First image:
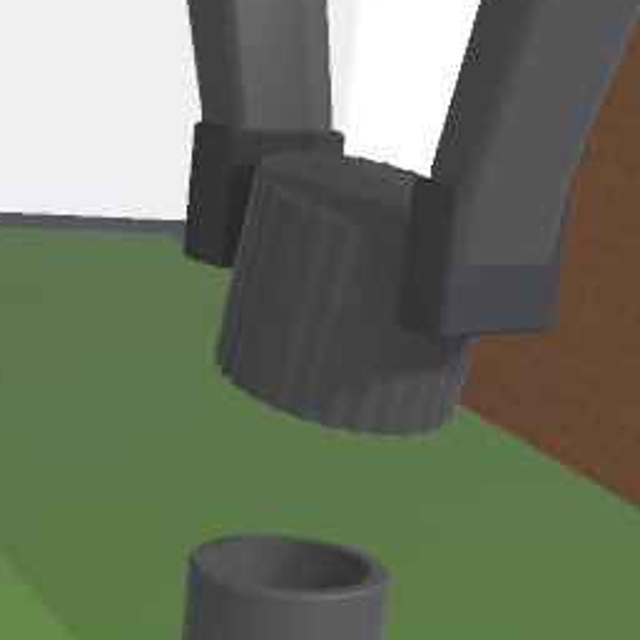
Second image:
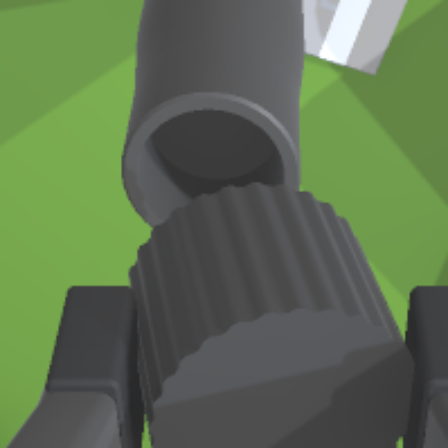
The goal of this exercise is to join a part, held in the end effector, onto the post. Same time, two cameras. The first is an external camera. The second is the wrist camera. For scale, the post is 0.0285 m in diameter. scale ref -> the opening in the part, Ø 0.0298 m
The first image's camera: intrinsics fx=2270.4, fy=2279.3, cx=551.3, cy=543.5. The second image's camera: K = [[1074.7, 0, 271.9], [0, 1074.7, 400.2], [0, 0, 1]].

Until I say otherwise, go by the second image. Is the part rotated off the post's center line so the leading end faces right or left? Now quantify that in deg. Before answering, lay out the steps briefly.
Leading end at (246, 287)
20 mm back along its center line: (275, 381)
If it were straight, that would be at (243, 384)
The difference has a component of 31.7 px right
At about 7.93 px/mm, that's 31.7 / 7.93 = 4.0 mm
Its back end leans asin(4.0 / 20) = 12° that way, so its leading end points left
So: Left, 12 deg

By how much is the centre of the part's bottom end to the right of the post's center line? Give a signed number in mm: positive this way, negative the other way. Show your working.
Leading end at (246, 287), post at (211, 176)
Gap along the axis ≈ 28.0 mm
Pushed straight on, it lands at (249, 180)
Its miss has a component of 38.7 px right
Scale that way ≈ 6.33 px/mm
Offset = 38.7 / 6.33 = 6.1 mm
So: 6.1

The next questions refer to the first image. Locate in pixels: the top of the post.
(289, 563)

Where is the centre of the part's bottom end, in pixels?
(335, 381)

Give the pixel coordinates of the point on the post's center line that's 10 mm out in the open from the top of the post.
(296, 495)

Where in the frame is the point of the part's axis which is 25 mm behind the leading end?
(379, 208)

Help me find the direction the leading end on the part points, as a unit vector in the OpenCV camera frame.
[-0.27, 0.88, 0.40]

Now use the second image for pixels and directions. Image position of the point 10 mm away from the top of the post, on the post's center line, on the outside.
(208, 212)

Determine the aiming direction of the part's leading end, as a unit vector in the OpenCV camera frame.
[-0.20, -0.67, 0.71]

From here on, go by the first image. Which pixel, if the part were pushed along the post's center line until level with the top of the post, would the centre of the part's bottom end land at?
(315, 576)
